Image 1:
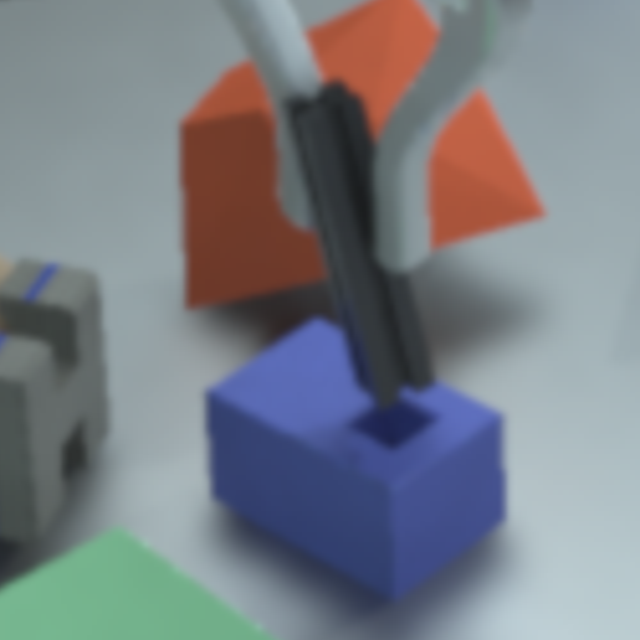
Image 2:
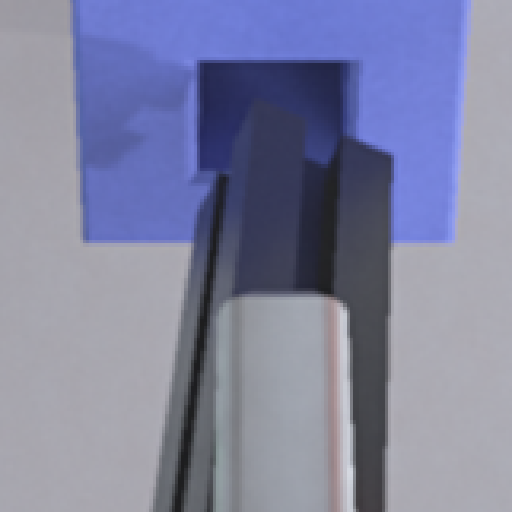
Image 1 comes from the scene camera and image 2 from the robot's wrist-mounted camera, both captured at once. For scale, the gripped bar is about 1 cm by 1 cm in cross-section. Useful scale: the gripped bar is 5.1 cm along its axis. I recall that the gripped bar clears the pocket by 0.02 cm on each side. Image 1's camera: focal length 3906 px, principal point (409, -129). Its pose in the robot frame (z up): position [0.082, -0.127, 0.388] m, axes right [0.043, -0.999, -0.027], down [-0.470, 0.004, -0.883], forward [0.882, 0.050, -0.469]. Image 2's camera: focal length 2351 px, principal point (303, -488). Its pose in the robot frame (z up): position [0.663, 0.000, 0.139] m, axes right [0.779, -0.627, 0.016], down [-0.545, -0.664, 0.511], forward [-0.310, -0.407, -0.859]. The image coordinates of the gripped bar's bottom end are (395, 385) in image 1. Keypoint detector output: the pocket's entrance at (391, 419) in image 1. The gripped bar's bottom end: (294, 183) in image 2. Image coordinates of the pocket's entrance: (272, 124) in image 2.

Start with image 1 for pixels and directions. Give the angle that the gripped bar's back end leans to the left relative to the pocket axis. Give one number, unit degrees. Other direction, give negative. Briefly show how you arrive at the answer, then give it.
Tip at (395, 385)
50 mm back along its center line: (324, 107)
If it were straight, that would be at (386, 113)
The difference has a component of 62.3 px to the left
At about 6.54 px/mm, that's 62.3 / 6.54 = 9.5 mm
Its back end leans asin(9.5 / 50) = 11° that way, so its tip points to the right
Answer: 11
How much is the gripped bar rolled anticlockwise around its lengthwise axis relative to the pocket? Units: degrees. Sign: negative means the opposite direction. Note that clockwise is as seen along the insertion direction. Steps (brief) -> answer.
Across its tip, its midline runs from (367, 397) to (423, 373)
Matched to the pocket, that would run from (374, 401) to (416, 369)
So it's rolled about 23° clockwise
Answer: -23
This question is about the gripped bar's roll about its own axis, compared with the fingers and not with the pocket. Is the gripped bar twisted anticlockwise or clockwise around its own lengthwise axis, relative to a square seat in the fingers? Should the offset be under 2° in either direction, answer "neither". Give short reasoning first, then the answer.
Across its tip, its midline runs from (367, 397) to (423, 373)
Square in the fingers, that would run from (374, 401) to (416, 369)
So it's rolled about 23° clockwise
Answer: Clockwise
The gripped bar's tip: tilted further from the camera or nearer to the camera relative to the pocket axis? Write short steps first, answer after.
If it were straight, the gripped bar would be seen about 55° from end-on
It's seen about 60° from end-on
Its back end leans 60 - 55 = 5° further from the camera, so its tip points nearer to the camera
Answer: Nearer
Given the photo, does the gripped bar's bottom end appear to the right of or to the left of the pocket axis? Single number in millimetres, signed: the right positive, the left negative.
0.9
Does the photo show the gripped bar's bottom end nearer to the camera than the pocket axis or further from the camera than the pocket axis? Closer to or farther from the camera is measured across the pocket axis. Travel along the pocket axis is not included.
Further
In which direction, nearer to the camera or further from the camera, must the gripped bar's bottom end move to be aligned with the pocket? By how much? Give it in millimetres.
1.2 mm nearer
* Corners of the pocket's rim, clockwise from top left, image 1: (344, 421), (389, 391), (437, 416), (393, 447)
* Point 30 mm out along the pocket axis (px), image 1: (385, 259)
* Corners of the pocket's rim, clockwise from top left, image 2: (195, 68), (350, 68), (346, 177), (196, 178)
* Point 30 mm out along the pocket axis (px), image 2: (274, 503)
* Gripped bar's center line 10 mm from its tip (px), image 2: (286, 278)
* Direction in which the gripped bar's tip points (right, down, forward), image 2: [0.05, -0.33, 0.94]
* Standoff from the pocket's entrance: 5.6 mm
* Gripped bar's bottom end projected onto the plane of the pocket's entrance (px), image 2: (293, 122)
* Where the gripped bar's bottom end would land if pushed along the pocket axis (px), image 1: (396, 414)
